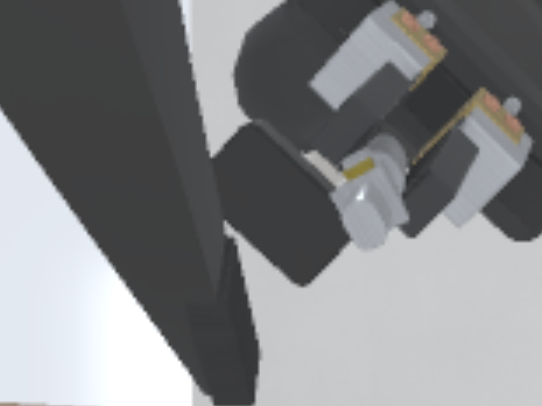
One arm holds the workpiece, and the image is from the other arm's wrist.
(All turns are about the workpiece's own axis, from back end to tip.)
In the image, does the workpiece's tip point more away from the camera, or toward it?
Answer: Toward
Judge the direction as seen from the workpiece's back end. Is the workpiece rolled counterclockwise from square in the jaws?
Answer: Yes
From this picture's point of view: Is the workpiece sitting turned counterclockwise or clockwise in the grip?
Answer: Clockwise
